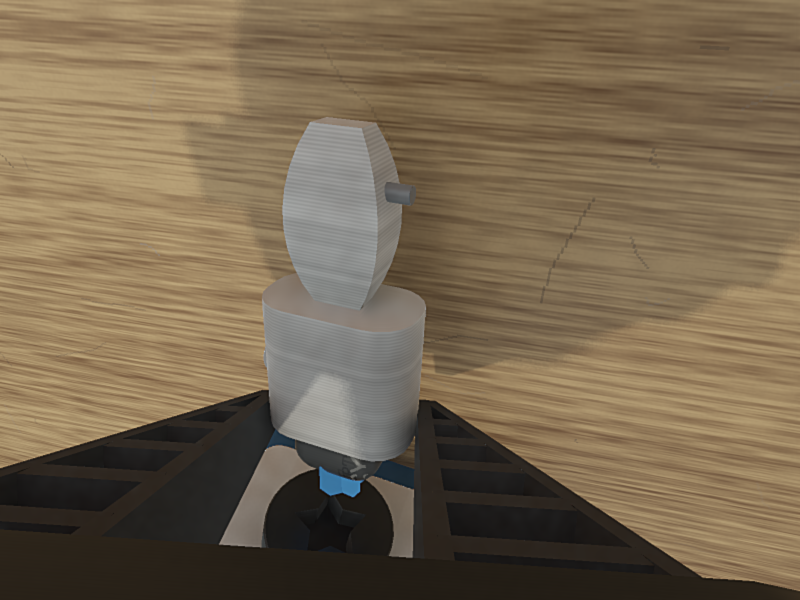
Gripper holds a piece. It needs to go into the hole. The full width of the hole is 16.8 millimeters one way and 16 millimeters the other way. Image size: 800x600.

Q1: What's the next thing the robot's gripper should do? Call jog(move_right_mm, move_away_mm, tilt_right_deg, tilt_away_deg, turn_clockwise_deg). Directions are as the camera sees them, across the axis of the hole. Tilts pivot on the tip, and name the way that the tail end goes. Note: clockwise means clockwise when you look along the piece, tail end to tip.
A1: jog(-0.4, -2.7, 12, -12, -9)
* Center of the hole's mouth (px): [330, 524]
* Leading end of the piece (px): [343, 484]
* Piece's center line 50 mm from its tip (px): [343, 277]
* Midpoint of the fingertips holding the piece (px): [348, 409]
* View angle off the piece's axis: 45 deg
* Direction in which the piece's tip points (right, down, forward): [-0.04, 0.89, 0.46]
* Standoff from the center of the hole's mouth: 13 mm
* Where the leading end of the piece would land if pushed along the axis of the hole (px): [335, 514]
